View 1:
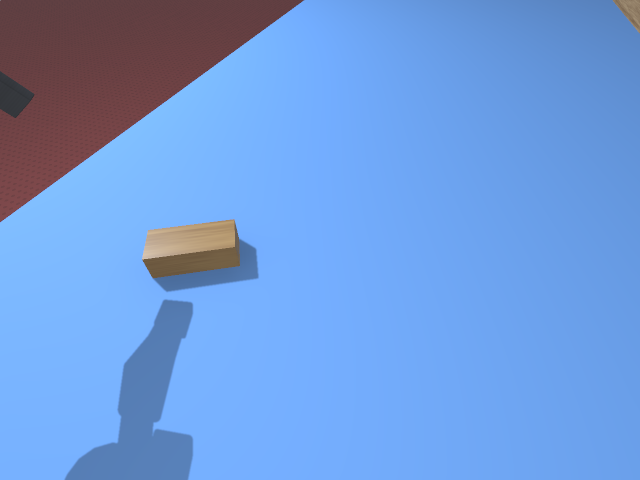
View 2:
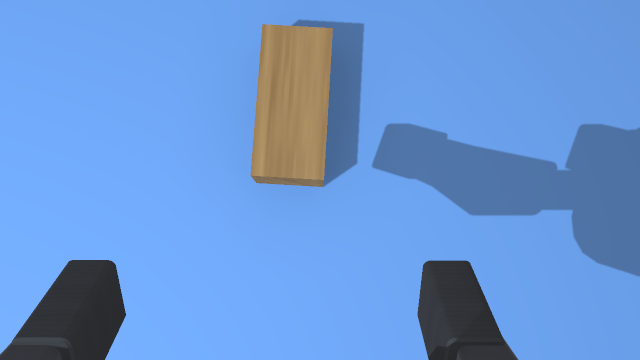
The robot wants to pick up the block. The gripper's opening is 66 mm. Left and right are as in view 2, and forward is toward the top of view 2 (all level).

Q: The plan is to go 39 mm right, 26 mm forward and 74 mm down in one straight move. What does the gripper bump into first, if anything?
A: Nothing
